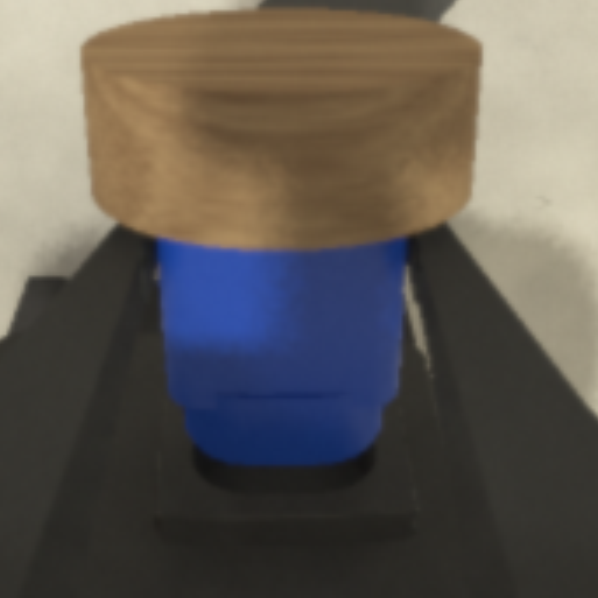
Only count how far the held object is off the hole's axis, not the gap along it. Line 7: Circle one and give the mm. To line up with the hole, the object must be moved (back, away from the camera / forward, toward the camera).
Back, away from the camera, 5.8 mm
